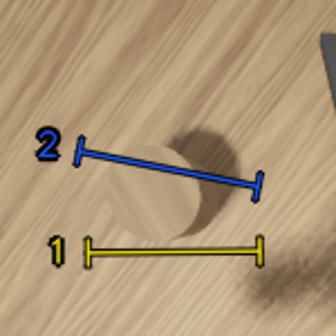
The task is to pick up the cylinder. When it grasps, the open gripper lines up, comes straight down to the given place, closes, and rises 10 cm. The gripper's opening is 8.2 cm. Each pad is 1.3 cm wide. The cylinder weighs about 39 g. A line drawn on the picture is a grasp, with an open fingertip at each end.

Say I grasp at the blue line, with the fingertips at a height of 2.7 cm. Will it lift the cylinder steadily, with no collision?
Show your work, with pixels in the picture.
Open fingertips: (79, 151) and (257, 186)
Way in: clear.
The fingers overlap it by 2.9 cm from their tips.
Width at the pads: 3.5 cm
Once gripped, the pads press on it about 20° from head-on.
Weight: about 39 g
Center of mass: (168, 196), 1.2 cm horizontally from the middle of where it's gripped
The pads can hold that.
Answer: Yes.
